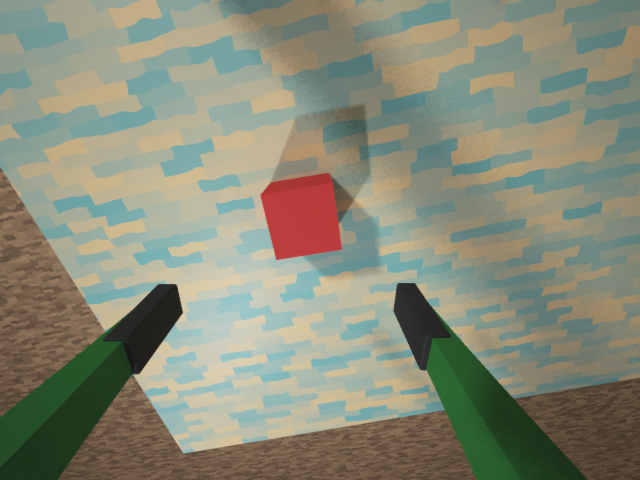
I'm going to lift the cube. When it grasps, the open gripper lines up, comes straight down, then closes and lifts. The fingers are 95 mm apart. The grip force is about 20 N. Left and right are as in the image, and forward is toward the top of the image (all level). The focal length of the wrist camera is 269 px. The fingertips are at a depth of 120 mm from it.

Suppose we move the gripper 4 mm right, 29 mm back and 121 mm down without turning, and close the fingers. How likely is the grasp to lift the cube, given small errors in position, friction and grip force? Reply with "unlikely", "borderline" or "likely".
unlikely
